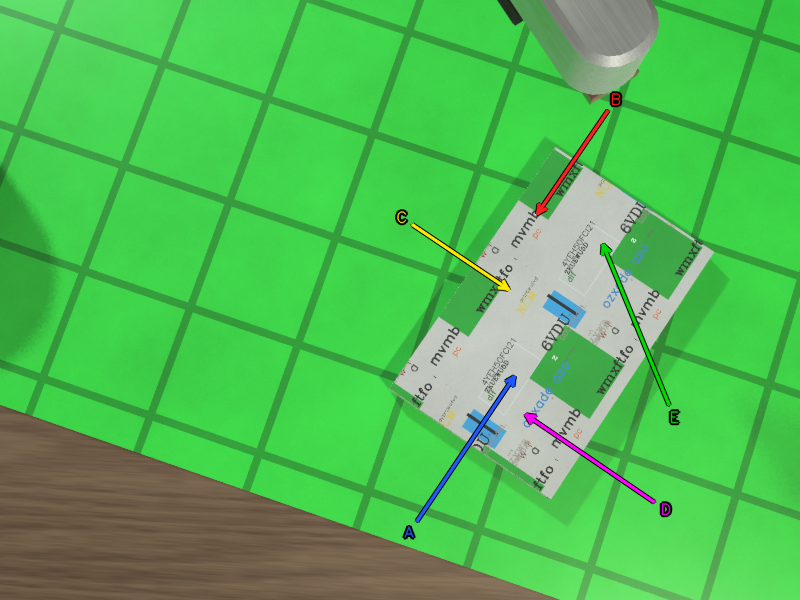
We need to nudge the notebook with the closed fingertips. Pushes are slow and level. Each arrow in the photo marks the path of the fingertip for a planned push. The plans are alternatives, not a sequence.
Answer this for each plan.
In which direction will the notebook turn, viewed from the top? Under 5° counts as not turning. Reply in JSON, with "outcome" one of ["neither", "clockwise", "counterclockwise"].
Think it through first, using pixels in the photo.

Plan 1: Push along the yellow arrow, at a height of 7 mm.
Center of mass: [551, 321]
Path: [412, 224] to [507, 288]
Looking along the push, its line passes 1 mm left of the center of mass.
That leaves almost no lever to turn it.
Answer: {"outcome": "neither"}

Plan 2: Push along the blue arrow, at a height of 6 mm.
Center of mass: [551, 321]
Path: [417, 520] to [514, 377]
The line of the push goes through the center of mass.
That leaves almost no lever to turn it.
Answer: {"outcome": "neither"}
